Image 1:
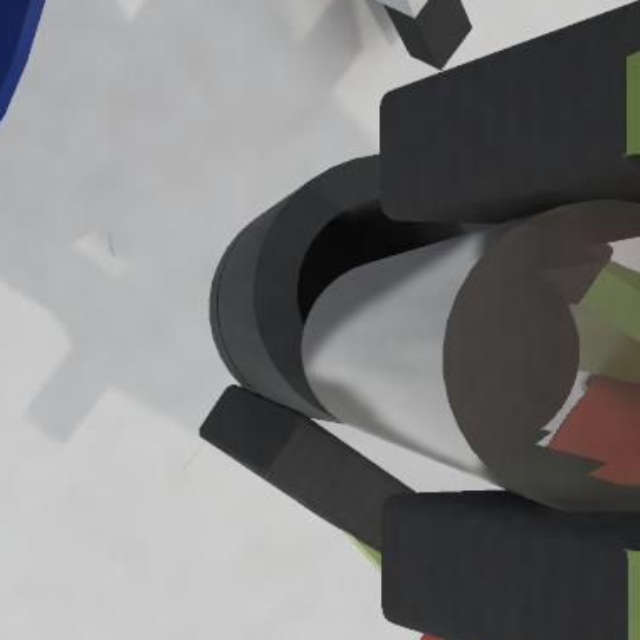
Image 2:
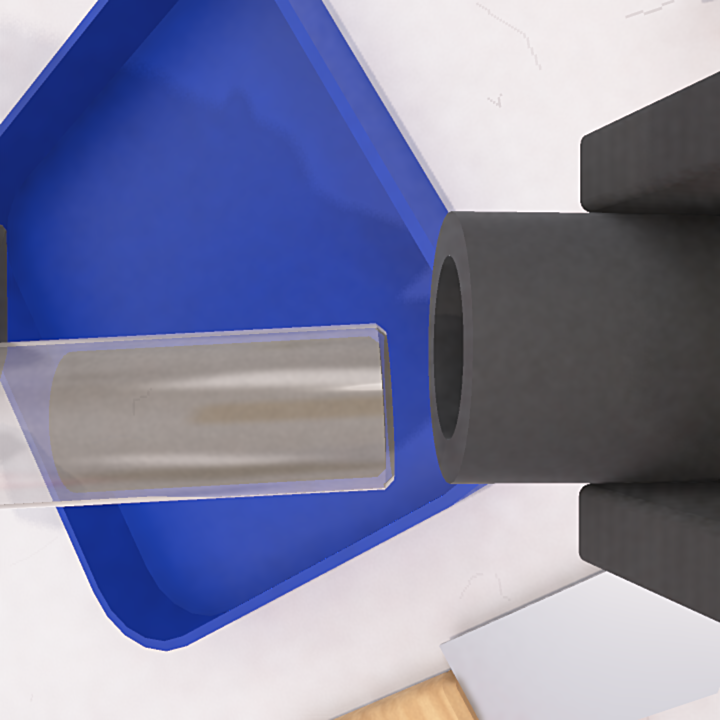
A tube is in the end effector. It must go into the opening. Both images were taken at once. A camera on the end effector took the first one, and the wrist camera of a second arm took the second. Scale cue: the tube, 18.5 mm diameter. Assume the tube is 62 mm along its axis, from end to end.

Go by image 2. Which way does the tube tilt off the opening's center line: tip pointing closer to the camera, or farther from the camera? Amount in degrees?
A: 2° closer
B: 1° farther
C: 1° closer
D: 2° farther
A

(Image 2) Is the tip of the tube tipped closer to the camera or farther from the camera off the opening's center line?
Closer

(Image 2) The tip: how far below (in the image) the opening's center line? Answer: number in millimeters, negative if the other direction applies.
6.5

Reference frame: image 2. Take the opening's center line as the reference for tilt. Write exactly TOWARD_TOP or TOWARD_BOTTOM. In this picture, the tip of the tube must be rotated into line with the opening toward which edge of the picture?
TOWARD_BOTTOM

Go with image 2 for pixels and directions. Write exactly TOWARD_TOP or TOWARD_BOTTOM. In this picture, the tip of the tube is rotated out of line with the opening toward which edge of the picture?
TOWARD_TOP

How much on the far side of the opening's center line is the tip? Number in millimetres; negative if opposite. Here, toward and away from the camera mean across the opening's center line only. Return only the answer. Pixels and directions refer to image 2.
-1.5

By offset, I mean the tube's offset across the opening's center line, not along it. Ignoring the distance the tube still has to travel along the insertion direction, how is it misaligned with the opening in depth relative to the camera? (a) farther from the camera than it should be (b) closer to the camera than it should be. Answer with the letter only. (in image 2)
b
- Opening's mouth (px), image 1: [392, 292]
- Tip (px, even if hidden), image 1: [388, 348]
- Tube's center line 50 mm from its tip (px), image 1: [537, 355]
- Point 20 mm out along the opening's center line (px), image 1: [448, 280]
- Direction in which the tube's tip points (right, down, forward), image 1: [0.07, -0.03, 1.00]
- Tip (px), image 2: [389, 405]
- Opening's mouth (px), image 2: [446, 347]
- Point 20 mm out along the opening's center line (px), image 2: [271, 347]
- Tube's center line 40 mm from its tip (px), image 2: [32, 423]
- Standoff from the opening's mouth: 6.8 mm
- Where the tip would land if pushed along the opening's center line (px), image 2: [449, 405]
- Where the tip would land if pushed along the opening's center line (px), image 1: [372, 349]
